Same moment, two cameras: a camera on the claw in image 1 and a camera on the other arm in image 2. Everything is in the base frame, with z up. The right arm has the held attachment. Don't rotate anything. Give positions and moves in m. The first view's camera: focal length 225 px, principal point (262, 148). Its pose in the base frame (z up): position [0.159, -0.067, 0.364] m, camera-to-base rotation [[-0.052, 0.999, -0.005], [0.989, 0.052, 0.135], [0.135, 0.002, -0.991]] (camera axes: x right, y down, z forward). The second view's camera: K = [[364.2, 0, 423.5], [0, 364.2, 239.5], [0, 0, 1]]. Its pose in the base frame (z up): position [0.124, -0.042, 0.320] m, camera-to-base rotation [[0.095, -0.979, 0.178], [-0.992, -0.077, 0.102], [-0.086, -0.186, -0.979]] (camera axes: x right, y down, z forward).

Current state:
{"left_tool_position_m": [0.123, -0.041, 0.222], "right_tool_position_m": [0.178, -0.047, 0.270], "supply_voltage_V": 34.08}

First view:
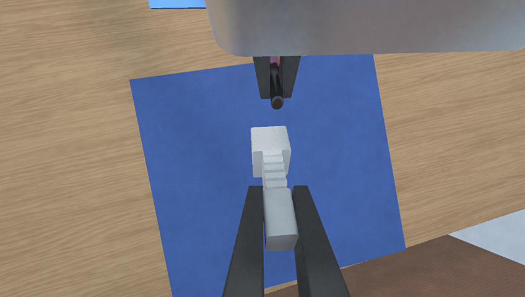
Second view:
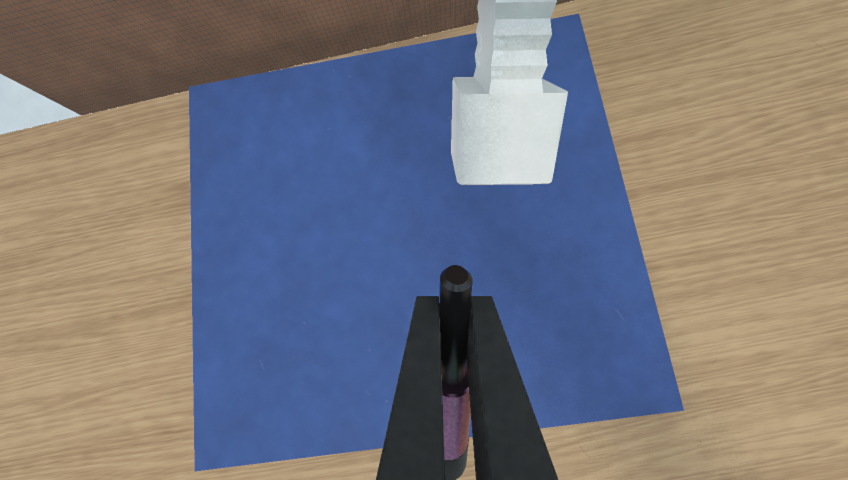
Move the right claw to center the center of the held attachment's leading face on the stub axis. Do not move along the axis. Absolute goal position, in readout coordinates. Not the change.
[0.175, -0.040, 0.274]

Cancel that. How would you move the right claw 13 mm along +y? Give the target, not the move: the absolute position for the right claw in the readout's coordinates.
[0.178, -0.034, 0.270]
